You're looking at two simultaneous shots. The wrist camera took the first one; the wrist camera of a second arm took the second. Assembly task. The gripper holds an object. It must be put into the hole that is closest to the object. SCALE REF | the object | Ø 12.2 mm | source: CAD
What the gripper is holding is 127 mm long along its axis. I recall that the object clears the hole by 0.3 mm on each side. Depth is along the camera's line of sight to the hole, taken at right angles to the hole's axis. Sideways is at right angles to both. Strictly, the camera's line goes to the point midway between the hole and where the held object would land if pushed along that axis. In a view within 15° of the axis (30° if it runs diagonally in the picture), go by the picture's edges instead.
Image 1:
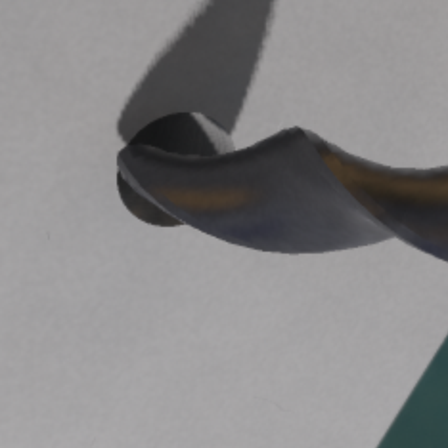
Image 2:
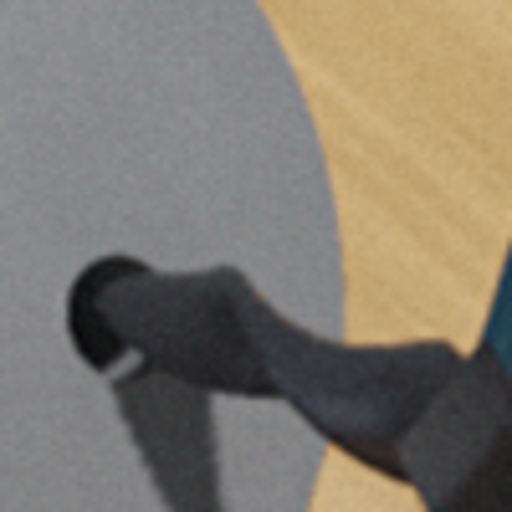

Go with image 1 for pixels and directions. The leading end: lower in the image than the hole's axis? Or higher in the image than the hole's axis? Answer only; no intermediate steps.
Lower
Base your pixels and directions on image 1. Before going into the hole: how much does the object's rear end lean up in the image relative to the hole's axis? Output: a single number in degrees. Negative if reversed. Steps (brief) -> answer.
Leading end at (165, 180)
30 mm back along its center line: (368, 195)
If it were straight, that would be at (314, 288)
The difference has a component of 106.9 px up in the image
At about 11.51 px/mm, that's 106.9 / 11.51 = 9.3 mm
Its rear end leans asin(9.3 / 30) = 18° that way, so its leading end points down in the image
Final answer: 18
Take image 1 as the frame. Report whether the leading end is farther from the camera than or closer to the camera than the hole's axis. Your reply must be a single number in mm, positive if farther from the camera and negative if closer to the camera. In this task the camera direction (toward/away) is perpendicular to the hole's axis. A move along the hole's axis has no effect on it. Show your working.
Image 1: leading end at (165, 180), hole at (178, 170)
Image 2: leading end at (148, 298), hole at (122, 317)
Let g be the gap along the axis, d the offset away from image 1's camera, and s the offset downward in image 1
s ≈ 1.6 mm
In image 1 it looks -0.4 mm out along the axis: 0.52 g + 0.86 d - 0.01 s = -0.4
In image 2 it looks 3.0 mm out along the axis: 0.5 g - 0.86 d + 0.14 s = 3.0
Solving: g = 2.3 mm, d = -1.9 mm
Final answer: -1.9
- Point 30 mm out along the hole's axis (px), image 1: (325, 272)
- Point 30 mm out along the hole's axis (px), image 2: (292, 283)
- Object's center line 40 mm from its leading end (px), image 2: (400, 402)
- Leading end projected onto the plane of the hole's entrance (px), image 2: (137, 301)
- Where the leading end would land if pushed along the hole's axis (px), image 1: (155, 173)
